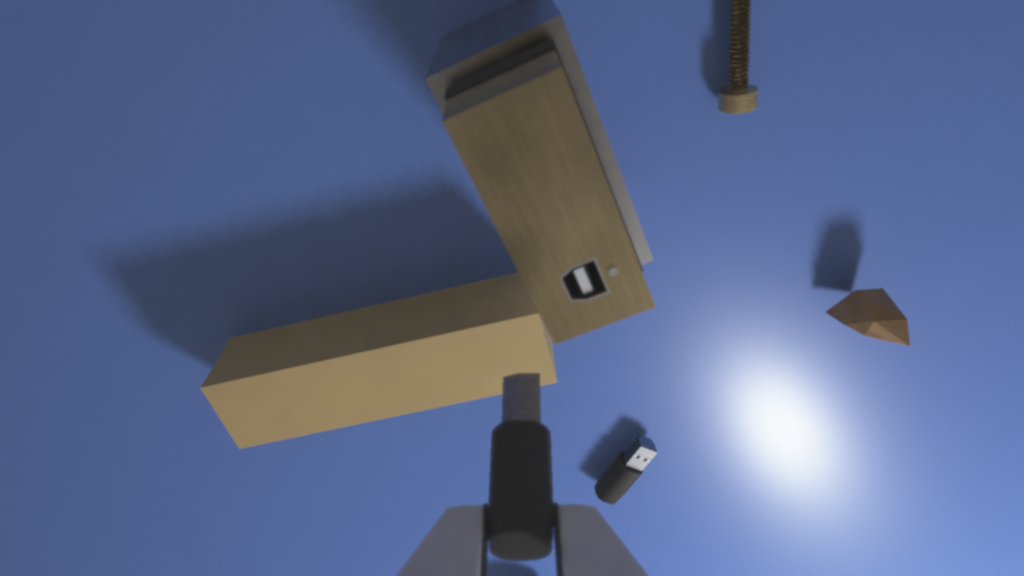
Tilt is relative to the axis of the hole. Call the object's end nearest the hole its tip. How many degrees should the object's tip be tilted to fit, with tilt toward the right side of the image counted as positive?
-4°

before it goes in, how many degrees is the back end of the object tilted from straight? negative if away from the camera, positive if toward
-13°

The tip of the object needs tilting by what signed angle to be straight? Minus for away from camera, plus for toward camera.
-13°

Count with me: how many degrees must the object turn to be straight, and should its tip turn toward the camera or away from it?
13 degrees, away from the camera.

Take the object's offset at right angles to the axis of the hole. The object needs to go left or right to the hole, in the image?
Right

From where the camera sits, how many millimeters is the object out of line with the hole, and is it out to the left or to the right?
15.9 mm, to the left

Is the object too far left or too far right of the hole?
left

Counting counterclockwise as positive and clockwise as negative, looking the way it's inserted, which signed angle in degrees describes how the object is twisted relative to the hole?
-23°

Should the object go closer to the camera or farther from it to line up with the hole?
Closer
